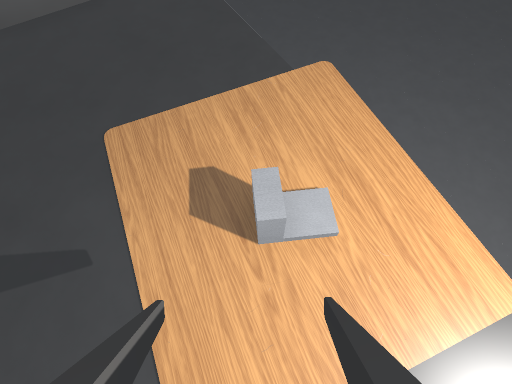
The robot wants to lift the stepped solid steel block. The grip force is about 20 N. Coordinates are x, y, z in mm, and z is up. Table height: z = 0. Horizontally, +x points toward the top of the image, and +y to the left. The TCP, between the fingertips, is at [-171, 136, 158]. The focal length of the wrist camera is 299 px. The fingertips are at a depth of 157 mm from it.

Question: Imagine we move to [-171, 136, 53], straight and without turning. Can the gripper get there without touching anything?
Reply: Yes.
